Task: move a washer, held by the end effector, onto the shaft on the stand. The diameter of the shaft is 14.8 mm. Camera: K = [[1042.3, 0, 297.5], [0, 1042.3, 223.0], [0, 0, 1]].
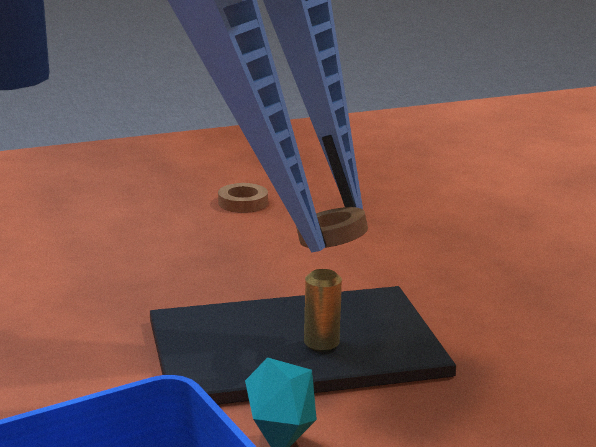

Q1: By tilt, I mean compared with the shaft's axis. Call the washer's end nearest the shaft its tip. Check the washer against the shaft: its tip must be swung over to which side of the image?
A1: Left
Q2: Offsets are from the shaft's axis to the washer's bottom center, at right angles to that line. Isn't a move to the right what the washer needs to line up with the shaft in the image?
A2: No
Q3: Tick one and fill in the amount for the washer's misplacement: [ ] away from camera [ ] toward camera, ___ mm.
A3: Away from camera, 6.2 mm
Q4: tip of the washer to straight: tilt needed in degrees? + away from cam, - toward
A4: +6°
